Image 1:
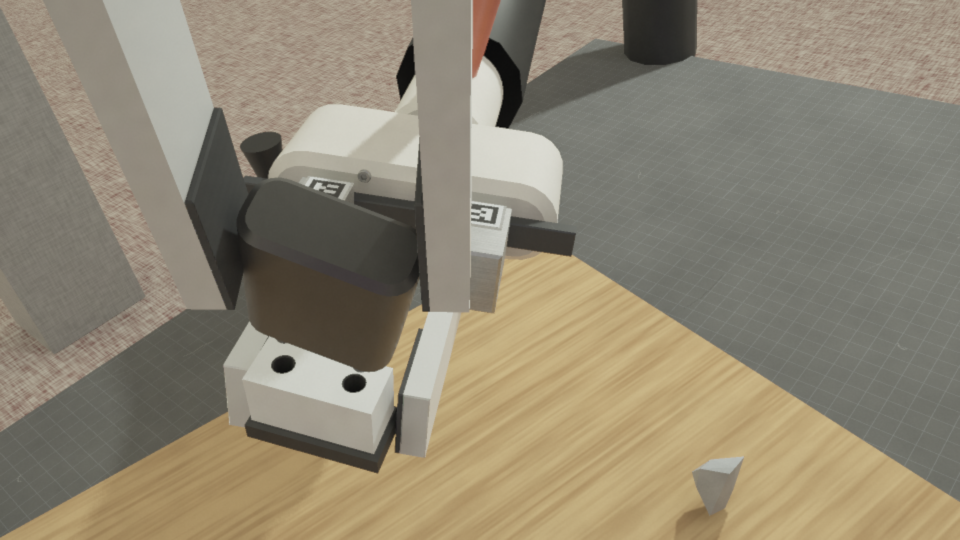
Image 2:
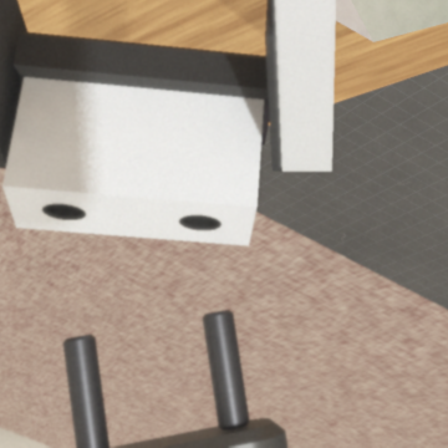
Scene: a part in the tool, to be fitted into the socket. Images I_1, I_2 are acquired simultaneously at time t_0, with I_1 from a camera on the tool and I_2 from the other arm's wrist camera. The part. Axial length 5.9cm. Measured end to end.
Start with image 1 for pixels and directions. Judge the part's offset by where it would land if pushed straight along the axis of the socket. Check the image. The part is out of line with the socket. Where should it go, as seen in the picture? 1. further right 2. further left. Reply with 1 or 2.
2
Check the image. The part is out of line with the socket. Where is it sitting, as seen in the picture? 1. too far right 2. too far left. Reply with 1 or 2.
1
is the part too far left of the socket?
no
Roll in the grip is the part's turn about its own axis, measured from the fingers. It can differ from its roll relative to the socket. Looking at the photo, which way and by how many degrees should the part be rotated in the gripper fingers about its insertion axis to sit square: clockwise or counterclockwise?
counterclockwise, 17°
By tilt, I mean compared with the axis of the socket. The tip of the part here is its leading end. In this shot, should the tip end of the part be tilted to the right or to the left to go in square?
It should be tilted to the right.
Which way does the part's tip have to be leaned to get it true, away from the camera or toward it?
Toward
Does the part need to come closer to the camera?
No.
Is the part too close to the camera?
Yes.
